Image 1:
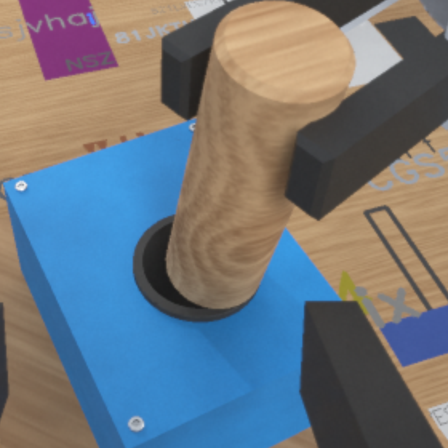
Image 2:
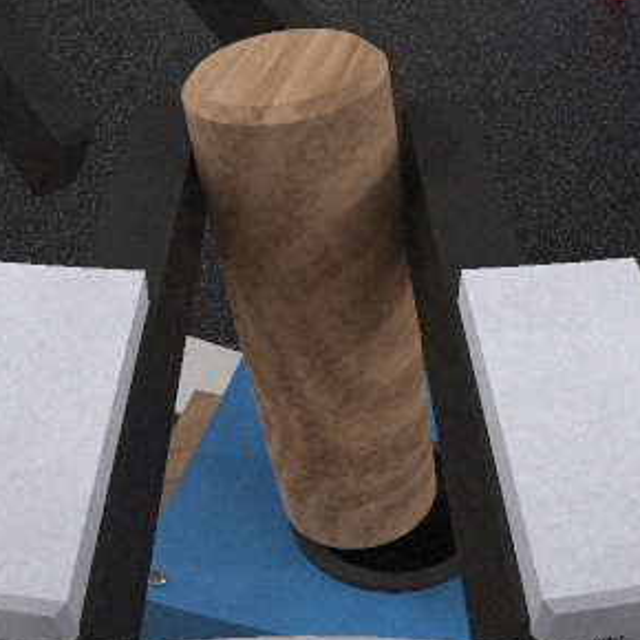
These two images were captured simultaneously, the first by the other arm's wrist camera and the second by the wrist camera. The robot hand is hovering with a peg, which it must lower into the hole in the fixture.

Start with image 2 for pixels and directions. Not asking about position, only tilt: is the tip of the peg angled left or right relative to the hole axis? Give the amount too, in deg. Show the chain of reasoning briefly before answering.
Tip at (360, 495)
50 mm back along its center line: (328, 323)
If it were straight, that would be at (369, 321)
The difference has a component of 41.1 px left
At about 5.67 px/mm, that's 41.1 / 5.67 = 7.2 mm
Its rear end leans asin(7.2 / 50) = 8° that way, so its tip points right
Answer: right, 8 degrees

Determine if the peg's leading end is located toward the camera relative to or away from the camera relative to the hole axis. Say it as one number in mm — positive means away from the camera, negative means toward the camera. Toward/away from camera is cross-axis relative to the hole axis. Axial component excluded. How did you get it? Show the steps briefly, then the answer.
Image 2: tip at (360, 495), hole at (393, 504)
Image 1: tip at (213, 266), hole at (197, 260)
Let g be the gap along the axis, d the offset away from image 2's camera, and s the offset to the right in image 2
s ≈ -7.0 mm
In image 2 it looks 1.4 mm out along the axis: 0.62 g + 0.79 d + 0.02 s = 1.4
In image 1 it looks -1.5 mm out along the axis: 0.59 g - 0.52 d + 0.62 s = -1.5
Solving: g = 3.9 mm, d = -1.1 mm
Answer: -1.1
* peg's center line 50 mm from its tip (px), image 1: (242, 178)
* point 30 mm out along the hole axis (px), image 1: (202, 203)
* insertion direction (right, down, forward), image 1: [-0.01, 0.69, 0.72]
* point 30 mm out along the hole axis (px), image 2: (401, 411)
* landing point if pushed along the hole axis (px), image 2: (359, 505)
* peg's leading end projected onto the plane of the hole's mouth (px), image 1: (212, 273)

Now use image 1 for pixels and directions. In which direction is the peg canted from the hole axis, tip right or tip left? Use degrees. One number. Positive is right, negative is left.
-6

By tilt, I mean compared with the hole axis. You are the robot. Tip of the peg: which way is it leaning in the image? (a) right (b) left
b

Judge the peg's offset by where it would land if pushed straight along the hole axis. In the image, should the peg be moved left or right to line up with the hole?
Left

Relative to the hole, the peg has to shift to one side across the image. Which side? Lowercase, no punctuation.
left
